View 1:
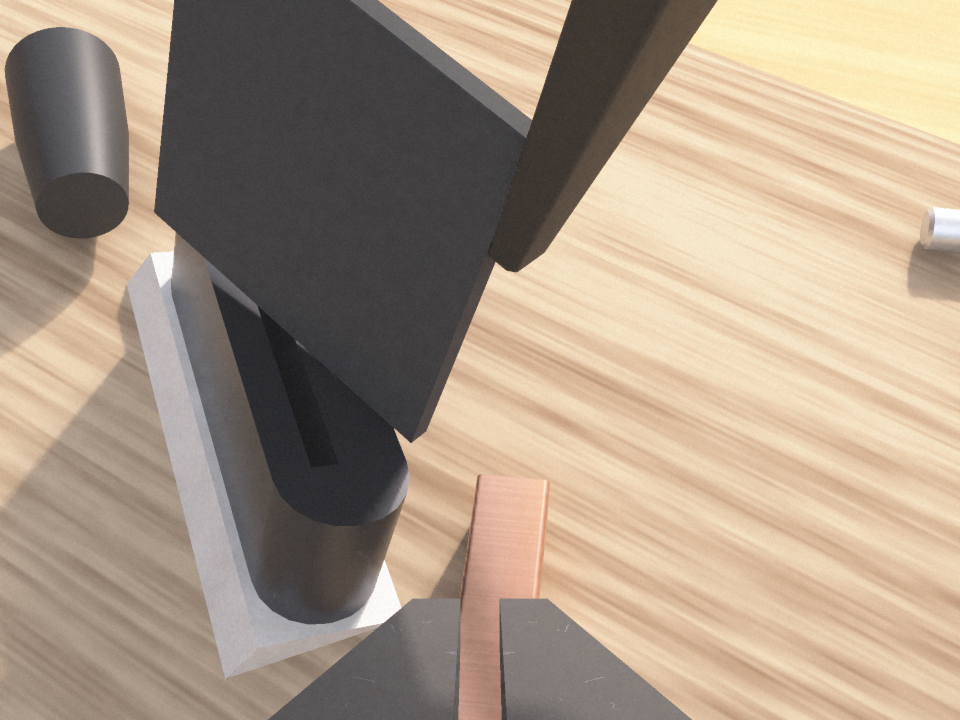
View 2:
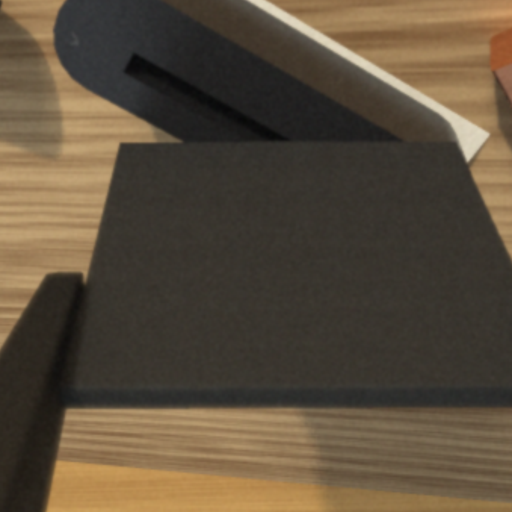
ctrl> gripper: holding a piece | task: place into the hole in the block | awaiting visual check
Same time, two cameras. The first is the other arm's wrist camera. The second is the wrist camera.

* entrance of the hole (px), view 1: (275, 320)
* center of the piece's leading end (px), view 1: (285, 319)
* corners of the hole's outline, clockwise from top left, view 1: (221, 199), (245, 197), (338, 463), (311, 467)
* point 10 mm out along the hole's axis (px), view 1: (283, 273)
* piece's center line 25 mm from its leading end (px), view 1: (312, 203)
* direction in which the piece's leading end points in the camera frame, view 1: [-0.27, 0.61, 0.75]
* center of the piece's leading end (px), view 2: (287, 150)
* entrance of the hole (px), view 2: (276, 145)
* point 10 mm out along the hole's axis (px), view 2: (275, 171)
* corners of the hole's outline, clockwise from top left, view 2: (133, 52), (420, 213), (407, 229), (122, 72)
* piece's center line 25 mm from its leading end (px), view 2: (296, 231)
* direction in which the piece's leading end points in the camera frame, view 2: [-0.01, -0.53, 0.85]
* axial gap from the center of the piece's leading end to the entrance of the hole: 1.9 mm
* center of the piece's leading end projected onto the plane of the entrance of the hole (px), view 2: (287, 145)
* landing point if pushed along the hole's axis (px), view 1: (283, 327)

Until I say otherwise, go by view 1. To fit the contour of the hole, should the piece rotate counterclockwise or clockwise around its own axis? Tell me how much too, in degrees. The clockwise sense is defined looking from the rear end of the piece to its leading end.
30 degrees clockwise

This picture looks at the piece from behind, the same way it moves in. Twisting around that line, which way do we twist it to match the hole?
Clockwise.

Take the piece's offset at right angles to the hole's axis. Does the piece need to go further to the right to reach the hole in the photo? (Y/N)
N

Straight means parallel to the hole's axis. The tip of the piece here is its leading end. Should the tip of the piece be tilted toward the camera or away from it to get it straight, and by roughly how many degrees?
Toward the camera, 4°

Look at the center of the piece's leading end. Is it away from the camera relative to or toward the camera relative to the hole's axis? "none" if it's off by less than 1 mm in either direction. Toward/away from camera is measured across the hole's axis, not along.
toward

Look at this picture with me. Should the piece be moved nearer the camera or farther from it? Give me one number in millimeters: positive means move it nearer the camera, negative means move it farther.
-1.2 mm

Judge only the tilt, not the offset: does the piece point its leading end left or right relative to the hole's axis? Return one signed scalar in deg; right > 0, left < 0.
-1

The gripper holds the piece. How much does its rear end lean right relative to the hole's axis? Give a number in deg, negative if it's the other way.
1
